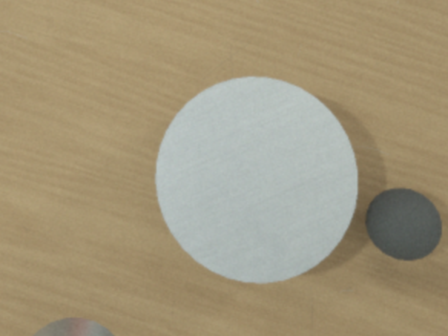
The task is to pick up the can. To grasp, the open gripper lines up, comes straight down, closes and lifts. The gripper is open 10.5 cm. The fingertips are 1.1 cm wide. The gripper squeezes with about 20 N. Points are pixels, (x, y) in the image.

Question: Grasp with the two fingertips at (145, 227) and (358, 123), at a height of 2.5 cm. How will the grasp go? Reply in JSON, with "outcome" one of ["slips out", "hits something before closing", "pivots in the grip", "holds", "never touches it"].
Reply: {"outcome": "holds"}
